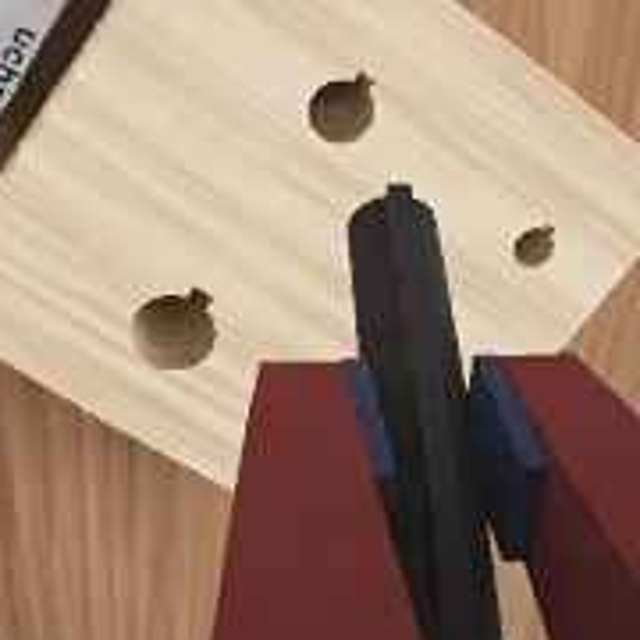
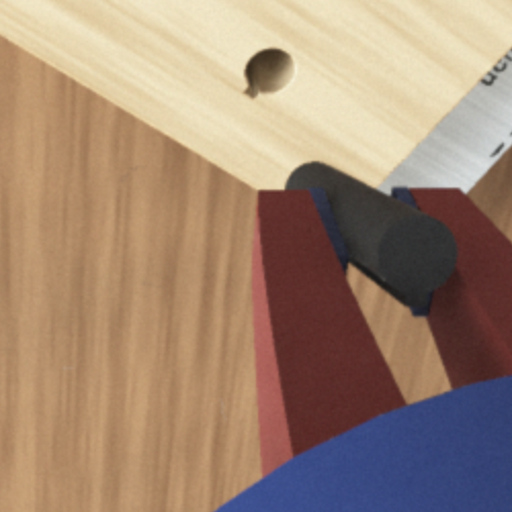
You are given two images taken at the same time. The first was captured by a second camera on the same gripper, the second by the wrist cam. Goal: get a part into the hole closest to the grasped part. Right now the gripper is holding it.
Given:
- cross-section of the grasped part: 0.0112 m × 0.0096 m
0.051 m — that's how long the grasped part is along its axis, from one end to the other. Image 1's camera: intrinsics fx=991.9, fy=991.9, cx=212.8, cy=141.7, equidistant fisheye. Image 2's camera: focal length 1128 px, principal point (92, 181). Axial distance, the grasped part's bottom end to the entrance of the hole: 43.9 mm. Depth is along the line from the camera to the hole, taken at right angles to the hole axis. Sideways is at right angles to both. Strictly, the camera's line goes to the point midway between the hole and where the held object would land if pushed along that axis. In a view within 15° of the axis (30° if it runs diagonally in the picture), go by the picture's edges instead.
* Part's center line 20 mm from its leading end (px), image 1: (412, 382)
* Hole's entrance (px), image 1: (340, 112)
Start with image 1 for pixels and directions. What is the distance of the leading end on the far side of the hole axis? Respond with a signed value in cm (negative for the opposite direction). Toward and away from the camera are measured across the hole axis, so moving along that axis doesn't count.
0.01
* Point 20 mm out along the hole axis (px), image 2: (288, 120)
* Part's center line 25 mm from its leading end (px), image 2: (356, 217)
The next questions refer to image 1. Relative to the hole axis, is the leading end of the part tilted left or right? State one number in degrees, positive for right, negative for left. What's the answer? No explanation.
11
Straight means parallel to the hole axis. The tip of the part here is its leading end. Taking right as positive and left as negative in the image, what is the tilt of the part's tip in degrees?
11°
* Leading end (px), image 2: (313, 190)
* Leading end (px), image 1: (391, 227)
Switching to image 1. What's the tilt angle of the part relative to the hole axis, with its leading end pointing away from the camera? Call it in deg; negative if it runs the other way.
-21
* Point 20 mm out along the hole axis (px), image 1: (359, 155)
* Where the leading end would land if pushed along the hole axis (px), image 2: (270, 71)
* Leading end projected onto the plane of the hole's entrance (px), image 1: (341, 113)
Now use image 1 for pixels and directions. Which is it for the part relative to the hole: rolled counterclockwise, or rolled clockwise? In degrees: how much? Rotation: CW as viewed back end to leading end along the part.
35 degrees counterclockwise
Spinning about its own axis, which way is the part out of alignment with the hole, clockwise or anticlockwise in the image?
It's out anticlockwise.
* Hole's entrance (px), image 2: (270, 71)
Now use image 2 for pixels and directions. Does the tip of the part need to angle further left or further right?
Further right
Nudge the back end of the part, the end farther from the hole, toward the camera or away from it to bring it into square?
Away from it
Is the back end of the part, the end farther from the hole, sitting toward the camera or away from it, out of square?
Toward the camera
